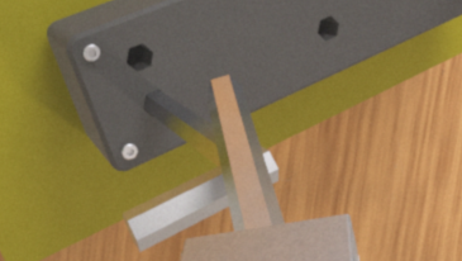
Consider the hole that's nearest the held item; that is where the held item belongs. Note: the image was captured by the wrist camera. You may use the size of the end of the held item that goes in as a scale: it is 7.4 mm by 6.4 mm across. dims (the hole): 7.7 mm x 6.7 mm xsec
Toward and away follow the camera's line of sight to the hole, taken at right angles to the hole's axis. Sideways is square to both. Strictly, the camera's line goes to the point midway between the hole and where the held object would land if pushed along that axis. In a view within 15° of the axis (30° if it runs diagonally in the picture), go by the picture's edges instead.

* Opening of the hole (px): [139, 57]
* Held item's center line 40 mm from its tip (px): [256, 214]
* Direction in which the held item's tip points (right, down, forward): [-0.17, -0.43, 0.88]
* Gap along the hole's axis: 48 mm
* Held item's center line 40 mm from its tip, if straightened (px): [325, 141]
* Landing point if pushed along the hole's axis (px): [154, 55]
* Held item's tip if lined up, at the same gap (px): [205, 93]
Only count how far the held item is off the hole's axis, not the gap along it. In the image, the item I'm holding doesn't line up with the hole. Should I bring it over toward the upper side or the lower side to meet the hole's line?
lower
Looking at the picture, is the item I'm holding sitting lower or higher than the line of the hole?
higher
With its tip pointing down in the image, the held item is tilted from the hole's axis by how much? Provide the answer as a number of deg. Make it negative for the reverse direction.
-21
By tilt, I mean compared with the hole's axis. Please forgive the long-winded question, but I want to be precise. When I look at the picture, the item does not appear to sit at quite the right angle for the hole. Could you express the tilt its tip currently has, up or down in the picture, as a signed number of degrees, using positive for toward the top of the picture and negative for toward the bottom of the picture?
+21°
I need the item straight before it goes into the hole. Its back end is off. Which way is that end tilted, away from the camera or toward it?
Toward the camera.
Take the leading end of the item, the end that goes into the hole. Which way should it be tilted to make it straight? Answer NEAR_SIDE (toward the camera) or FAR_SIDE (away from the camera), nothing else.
NEAR_SIDE
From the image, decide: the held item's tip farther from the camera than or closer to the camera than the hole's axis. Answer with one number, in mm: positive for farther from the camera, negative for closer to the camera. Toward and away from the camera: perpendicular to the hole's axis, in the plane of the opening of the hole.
3
